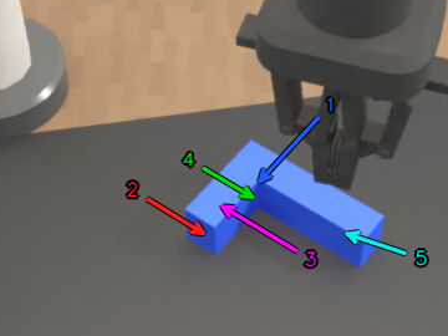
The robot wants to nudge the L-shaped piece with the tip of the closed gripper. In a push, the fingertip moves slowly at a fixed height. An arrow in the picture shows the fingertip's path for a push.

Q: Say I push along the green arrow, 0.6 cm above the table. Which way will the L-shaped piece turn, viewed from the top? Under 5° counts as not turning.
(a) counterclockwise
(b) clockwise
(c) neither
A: c
